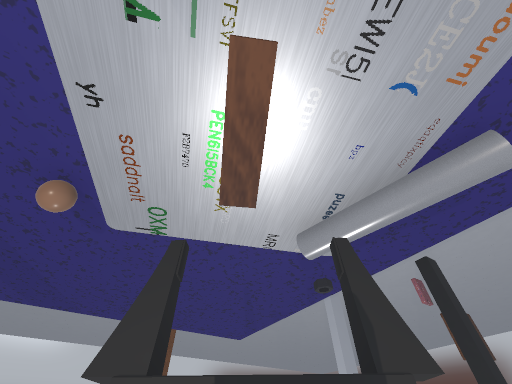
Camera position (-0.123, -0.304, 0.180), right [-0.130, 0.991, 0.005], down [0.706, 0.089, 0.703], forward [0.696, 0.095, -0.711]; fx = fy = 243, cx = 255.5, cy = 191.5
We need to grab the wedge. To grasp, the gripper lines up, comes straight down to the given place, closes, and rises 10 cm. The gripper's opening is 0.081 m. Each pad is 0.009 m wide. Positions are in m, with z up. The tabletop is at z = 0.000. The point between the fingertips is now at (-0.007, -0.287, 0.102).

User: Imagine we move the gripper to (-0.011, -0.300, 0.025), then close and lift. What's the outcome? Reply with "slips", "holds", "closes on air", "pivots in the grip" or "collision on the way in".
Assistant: holds

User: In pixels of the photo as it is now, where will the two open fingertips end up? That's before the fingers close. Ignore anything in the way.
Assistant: (190, 154) and (294, 153)
